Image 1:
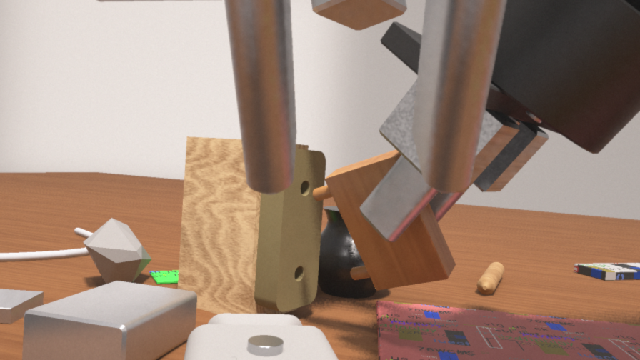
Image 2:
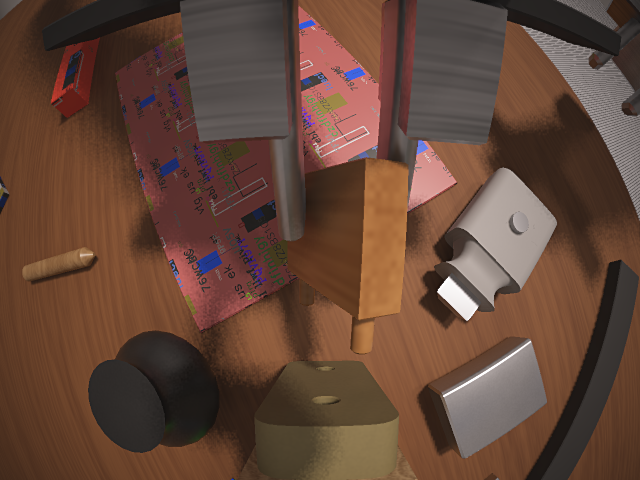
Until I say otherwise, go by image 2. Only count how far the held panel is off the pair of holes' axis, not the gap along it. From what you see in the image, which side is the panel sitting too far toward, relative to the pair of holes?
The right
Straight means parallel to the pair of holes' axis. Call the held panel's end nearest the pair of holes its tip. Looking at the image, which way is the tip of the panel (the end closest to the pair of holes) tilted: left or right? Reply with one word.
left
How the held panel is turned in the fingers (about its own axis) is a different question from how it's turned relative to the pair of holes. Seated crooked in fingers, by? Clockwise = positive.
-23°
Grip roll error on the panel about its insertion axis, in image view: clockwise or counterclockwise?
counterclockwise
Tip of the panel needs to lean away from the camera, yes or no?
No
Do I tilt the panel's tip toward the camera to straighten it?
Yes.
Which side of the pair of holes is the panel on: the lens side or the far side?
the lens side
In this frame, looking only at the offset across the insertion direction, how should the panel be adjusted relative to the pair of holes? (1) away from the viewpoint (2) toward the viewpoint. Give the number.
1
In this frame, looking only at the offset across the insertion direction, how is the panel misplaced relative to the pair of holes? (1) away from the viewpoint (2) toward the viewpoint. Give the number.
2
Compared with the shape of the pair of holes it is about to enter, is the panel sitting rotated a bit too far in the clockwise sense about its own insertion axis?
No
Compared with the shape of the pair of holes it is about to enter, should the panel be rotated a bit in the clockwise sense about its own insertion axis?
Yes
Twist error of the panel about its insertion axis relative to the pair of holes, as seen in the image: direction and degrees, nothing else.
counterclockwise 23°
